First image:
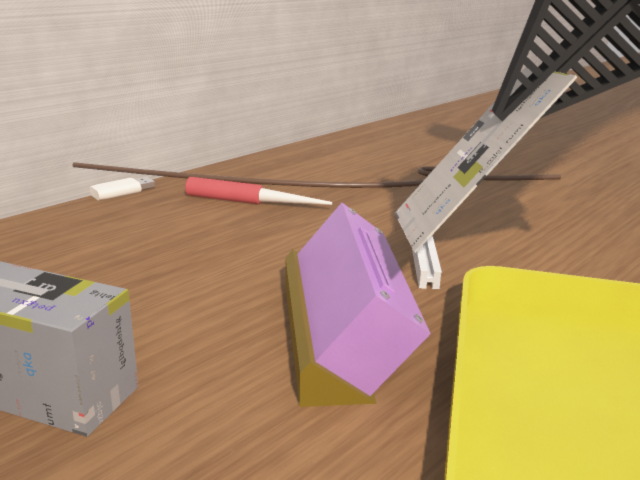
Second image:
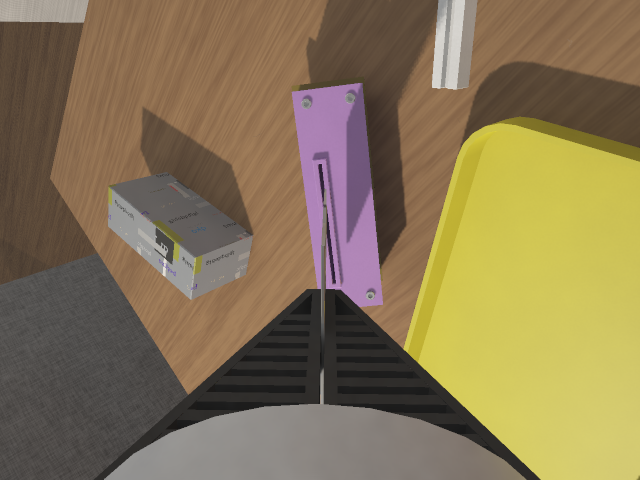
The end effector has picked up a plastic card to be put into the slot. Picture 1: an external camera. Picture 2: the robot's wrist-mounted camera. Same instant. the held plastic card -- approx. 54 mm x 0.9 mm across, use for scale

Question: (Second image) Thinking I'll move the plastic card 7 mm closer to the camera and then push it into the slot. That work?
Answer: No. Swing the plastic card's back end 2.2° farther from the camera, pivoting on its tip. Twist it 7.1° counterclockwise, as seen from its back end. Then make that move, and push it straight in.
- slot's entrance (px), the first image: (376, 256)
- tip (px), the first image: (403, 231)
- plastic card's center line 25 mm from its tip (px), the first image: (444, 187)
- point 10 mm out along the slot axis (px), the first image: (391, 239)
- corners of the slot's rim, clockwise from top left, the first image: (365, 231), (367, 232), (389, 285), (386, 283)
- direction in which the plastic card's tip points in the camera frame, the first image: [-0.64, 0.74, 0.22]
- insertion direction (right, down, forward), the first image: [-0.63, 0.73, 0.26]
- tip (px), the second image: (325, 254)
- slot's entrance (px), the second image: (327, 226)
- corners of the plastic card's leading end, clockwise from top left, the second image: (324, 192), (326, 192), (325, 312), (323, 312)
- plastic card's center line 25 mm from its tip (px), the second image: (324, 273)
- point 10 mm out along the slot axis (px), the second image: (327, 232)
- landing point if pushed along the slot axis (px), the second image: (326, 241)
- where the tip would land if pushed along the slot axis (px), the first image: (377, 261)

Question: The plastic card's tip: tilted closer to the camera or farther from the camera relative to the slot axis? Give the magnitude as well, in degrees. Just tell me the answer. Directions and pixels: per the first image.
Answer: 2.3° closer

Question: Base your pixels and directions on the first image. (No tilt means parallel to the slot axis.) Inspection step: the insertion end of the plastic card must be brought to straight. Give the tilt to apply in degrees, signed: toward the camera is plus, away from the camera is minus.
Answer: -2.3°
